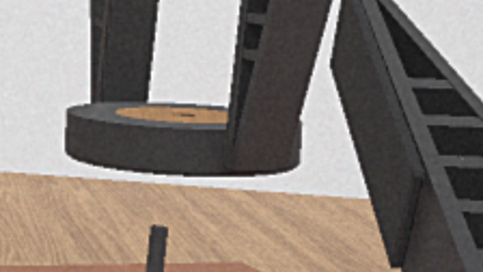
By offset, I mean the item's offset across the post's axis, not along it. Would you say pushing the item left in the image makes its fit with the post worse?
No

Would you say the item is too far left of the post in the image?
No

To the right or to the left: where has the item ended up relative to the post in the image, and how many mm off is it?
To the right, 3.0 mm

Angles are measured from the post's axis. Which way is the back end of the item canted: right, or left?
It's canted left.

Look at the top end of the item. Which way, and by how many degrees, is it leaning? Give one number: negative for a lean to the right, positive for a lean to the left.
+4°

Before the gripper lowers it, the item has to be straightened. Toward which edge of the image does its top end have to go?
Right
